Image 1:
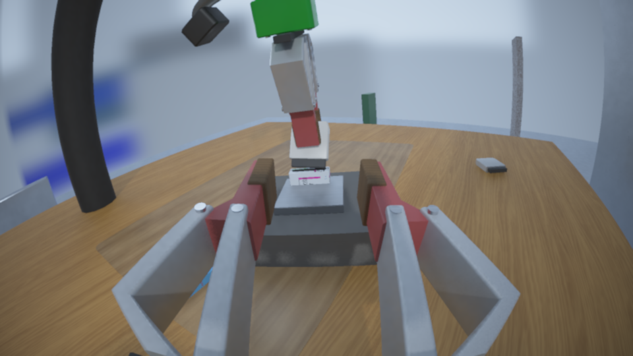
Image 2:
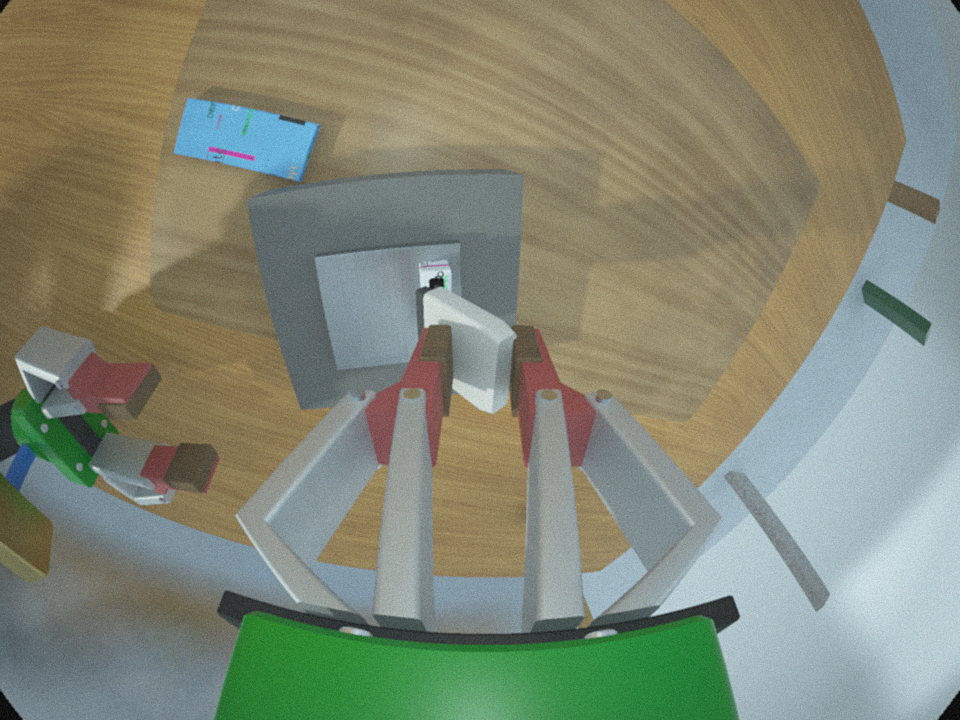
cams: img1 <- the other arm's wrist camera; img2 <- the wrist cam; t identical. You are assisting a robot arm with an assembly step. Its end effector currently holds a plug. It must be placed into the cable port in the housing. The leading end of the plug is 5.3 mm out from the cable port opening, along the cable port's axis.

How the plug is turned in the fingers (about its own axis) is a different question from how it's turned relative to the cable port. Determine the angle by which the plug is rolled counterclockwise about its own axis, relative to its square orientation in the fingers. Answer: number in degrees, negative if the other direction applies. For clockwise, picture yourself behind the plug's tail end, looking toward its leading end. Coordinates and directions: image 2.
-4

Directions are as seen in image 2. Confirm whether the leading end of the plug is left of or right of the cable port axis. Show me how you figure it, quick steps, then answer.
Leading end at (422, 322), cable port at (438, 313)
Gap along the axis ≈ 5.3 mm
Pushed straight in, it lands at (421, 316)
Its miss has a component of 16.7 px left
Scale that way ≈ 2.27 px/mm
Offset = 16.7 / 2.27 = 7.4 mm
So: Left

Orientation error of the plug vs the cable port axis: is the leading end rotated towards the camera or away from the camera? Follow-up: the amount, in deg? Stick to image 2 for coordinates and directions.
10 deg towards

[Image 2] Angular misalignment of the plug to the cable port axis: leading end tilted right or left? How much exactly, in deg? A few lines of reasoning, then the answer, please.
Leading end at (422, 322)
30 mm back along its center line: (470, 354)
If it were straight, that would be at (428, 360)
The difference has a component of 43.2 px right
At about 2.71 px/mm, that's 43.2 / 2.71 = 15.9 mm
Its tail end leans asin(15.9 / 30) = 32° that way, so its leading end points left
So: 32 deg left

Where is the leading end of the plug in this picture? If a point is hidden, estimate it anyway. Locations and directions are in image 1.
(308, 167)

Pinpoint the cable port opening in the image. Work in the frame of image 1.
(309, 169)

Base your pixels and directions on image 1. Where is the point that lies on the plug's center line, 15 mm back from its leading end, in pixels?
(309, 152)

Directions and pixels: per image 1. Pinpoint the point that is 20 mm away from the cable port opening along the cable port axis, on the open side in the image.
(307, 150)

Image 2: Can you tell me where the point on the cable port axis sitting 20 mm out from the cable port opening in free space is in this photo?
(443, 336)

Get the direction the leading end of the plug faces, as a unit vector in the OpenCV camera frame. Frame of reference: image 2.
[-0.71, -0.46, 0.54]

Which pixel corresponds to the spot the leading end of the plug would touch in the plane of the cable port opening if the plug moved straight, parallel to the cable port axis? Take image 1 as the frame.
(309, 172)

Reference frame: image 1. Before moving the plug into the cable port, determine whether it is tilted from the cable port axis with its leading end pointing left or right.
Left

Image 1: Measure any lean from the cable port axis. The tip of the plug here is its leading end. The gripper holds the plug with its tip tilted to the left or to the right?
The tip is tilted to the left.
